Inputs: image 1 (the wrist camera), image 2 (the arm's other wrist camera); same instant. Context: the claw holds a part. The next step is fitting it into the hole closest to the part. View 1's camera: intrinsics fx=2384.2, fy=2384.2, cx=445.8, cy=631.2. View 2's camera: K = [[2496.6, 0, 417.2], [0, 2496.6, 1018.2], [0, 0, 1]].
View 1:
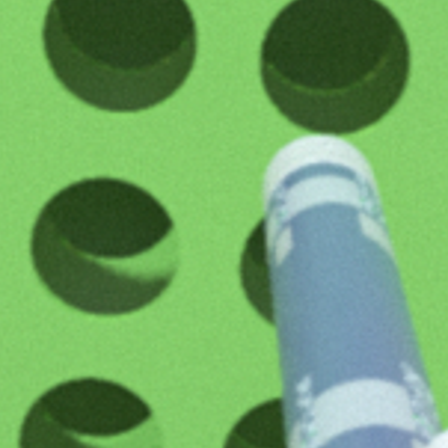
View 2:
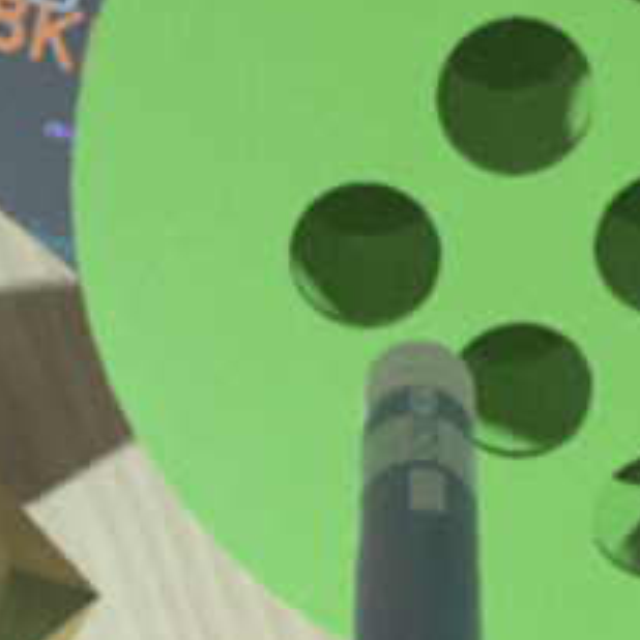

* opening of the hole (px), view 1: (335, 64)
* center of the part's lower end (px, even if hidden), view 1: (318, 189)
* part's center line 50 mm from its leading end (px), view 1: (348, 352)
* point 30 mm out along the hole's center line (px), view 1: (351, 127)
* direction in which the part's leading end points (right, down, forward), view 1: [-0.09, -0.42, 0.90]
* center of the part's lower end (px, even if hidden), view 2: (417, 387)
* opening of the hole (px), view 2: (365, 256)
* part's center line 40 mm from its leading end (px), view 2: (417, 600)
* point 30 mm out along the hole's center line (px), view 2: (360, 381)
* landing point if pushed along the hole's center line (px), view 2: (417, 240)
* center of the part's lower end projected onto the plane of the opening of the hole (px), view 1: (303, 108)
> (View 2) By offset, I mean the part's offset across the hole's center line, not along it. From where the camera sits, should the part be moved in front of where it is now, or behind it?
behind
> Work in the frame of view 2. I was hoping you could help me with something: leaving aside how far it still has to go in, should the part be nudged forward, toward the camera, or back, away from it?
back
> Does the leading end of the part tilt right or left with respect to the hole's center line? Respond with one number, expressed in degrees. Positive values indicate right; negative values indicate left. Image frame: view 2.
0.0
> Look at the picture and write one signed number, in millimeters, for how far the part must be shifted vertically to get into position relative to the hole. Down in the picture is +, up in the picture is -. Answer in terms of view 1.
-4.7 mm
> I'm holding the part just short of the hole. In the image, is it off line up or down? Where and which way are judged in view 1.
down
